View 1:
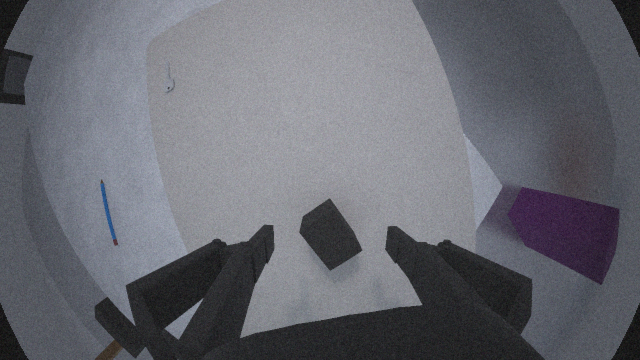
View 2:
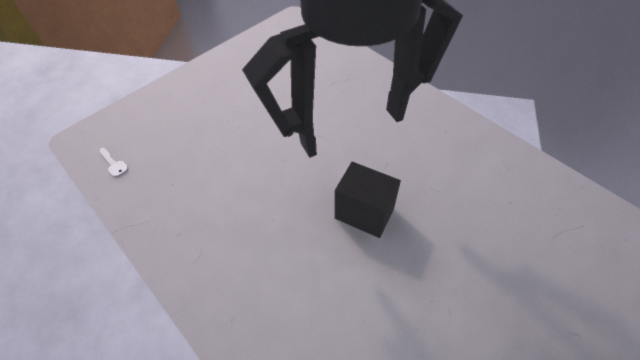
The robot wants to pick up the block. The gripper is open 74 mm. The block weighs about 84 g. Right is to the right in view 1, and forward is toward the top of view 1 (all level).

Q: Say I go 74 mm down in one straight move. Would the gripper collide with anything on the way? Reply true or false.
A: false
